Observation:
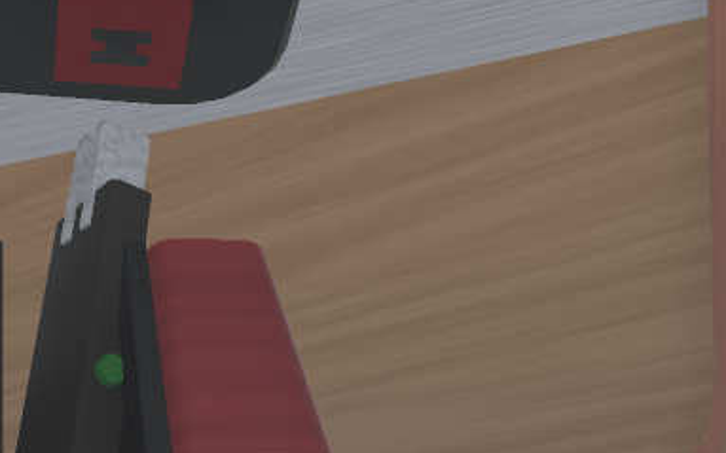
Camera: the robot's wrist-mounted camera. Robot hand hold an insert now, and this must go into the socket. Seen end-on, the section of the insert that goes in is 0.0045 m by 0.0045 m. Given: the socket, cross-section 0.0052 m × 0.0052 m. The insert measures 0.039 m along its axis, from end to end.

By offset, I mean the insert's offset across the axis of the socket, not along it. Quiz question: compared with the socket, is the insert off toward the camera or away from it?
Away from it
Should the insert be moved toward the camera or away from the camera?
toward the camera
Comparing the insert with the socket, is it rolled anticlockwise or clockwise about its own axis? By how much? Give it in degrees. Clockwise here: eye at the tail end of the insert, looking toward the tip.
25° clockwise
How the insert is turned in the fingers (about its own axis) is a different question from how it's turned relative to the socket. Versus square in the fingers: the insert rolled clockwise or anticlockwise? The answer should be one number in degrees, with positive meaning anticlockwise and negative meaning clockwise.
-25
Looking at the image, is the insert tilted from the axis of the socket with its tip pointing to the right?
yes
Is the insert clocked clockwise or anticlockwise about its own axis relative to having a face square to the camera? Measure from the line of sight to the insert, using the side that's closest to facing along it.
clockwise
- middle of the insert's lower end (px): [114, 138]
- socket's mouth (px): [120, 47]
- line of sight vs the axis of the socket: 54°
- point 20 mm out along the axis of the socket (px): [114, 259]
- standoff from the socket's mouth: 7.6 mm
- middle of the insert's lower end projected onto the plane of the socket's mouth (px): [116, 65]
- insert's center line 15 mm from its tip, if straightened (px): [108, 305]
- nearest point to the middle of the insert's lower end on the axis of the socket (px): [118, 121]
